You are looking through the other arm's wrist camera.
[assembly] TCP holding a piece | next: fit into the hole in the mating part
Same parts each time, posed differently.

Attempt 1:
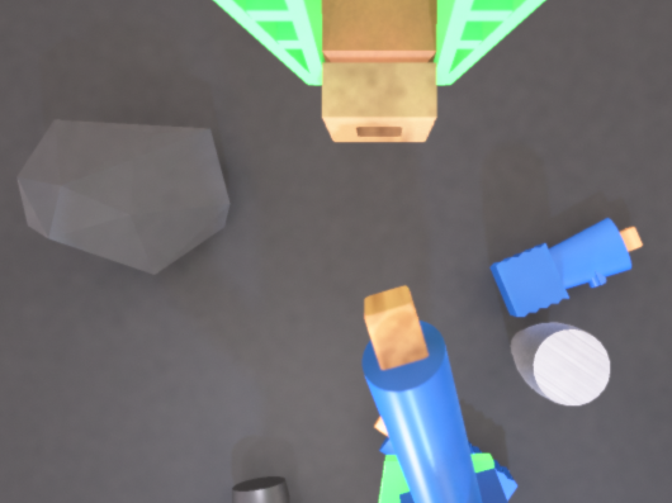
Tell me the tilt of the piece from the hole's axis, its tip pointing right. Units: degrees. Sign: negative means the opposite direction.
-17

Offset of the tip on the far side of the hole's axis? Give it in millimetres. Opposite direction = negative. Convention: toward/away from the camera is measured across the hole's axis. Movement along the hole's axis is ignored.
-20.2

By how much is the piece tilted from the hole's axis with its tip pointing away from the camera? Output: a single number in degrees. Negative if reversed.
-12
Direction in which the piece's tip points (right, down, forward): [-0.29, -0.93, -0.23]

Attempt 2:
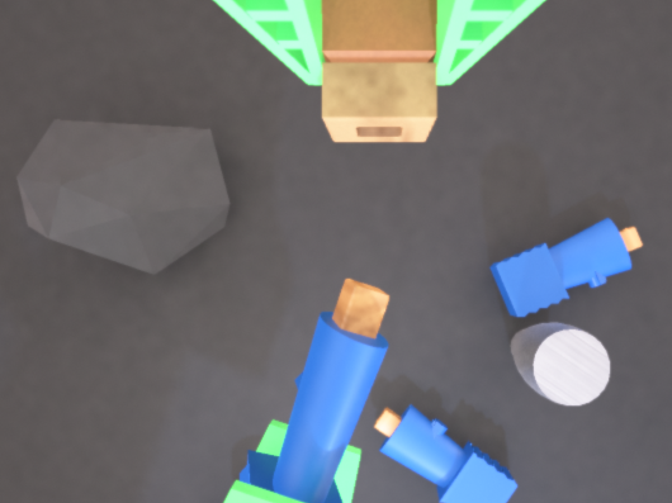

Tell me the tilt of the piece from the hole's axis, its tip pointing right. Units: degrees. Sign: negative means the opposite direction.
19

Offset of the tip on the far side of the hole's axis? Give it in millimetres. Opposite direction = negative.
0.2

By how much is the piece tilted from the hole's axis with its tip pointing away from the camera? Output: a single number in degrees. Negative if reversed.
0
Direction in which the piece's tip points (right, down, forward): [0.33, -0.95, -0.03]

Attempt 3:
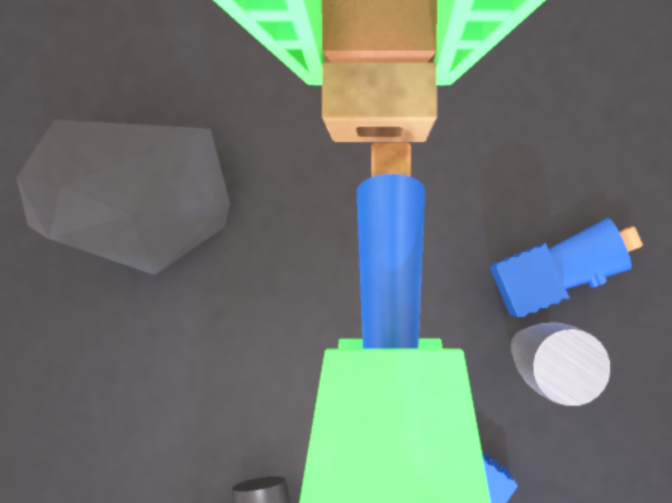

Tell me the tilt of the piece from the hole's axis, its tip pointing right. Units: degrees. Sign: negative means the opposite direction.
0

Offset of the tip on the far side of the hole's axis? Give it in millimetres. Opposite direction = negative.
1.4

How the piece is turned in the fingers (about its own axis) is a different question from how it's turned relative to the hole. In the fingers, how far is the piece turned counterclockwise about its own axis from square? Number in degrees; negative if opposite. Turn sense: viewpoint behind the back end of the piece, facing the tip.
0

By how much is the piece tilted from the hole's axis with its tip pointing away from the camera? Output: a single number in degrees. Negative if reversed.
10
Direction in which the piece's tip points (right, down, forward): [0.00, -0.99, 0.13]

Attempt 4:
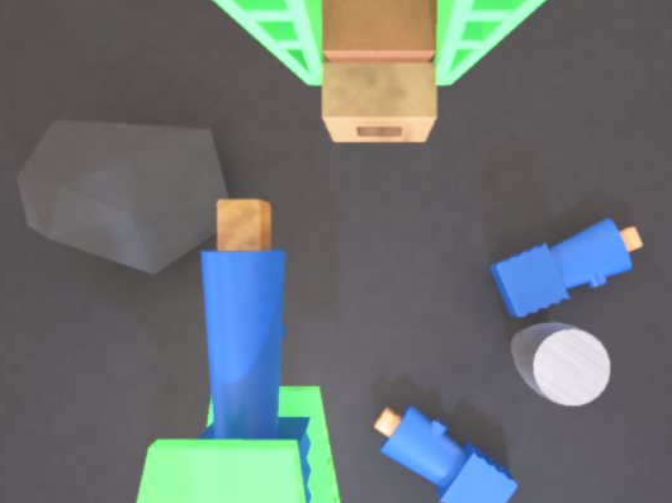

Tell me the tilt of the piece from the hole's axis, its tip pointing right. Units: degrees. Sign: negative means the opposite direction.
0

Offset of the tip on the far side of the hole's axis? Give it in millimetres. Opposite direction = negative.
-6.0

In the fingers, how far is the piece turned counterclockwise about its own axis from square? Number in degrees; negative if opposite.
0

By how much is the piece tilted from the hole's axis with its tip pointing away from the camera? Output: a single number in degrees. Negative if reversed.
0
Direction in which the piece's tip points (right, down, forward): [0.00, -1.00, -0.04]
